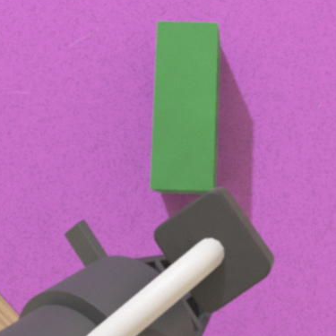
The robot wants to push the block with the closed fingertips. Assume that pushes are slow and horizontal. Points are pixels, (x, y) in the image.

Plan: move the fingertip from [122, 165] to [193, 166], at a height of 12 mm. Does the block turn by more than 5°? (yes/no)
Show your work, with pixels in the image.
In the image, it goes mostly right.
The center of mass is at [187, 111]. Projected to the push's height, it's at [189, 115].
The push's line passes below the center of mass.
Pushing right, below the center of mass, turns it counterclockwise.
Answer: yes
